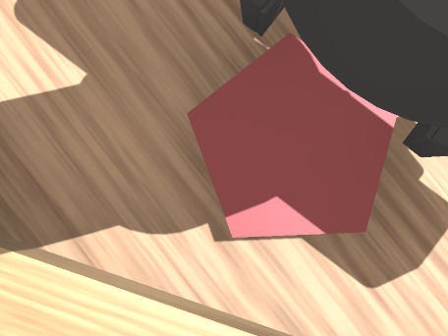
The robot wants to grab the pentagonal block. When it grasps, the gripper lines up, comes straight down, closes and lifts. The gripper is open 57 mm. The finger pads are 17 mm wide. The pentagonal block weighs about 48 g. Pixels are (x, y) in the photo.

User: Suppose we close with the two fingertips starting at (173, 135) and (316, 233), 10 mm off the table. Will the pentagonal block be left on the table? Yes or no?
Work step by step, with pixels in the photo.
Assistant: Way in: a finger hits the pentagonal block at (320, 233).
Answer: Yes
